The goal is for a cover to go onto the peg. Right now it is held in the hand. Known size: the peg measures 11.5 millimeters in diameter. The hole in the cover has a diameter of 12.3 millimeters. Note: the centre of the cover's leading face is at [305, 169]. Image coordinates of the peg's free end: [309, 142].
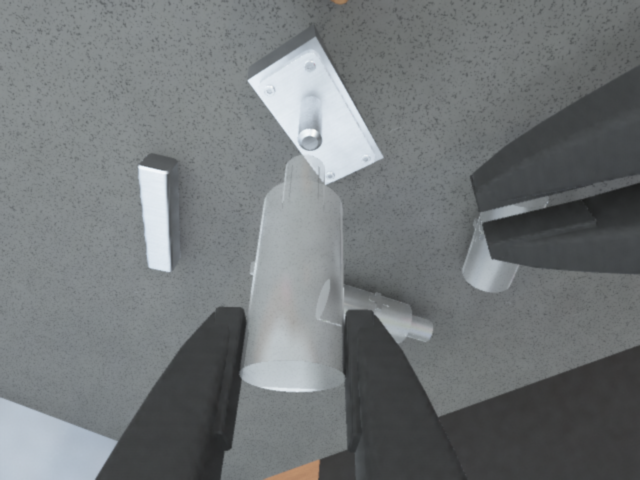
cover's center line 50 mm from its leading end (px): [299, 265]
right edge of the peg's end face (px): [318, 143]
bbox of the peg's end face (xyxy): [301, 135, 317, 149]
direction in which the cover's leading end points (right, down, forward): [0.02, -0.81, 0.59]
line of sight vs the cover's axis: 43°
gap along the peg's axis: 1.47 cm
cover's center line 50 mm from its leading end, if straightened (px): [301, 255]
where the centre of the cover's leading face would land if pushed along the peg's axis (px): [306, 150]
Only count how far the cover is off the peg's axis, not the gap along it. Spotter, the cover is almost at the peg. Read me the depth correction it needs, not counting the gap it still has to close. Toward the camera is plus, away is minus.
+4.1 mm
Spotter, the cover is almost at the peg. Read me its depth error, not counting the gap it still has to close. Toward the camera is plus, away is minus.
-4.1 mm
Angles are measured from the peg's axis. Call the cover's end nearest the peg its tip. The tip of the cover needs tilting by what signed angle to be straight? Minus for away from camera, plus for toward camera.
-7°
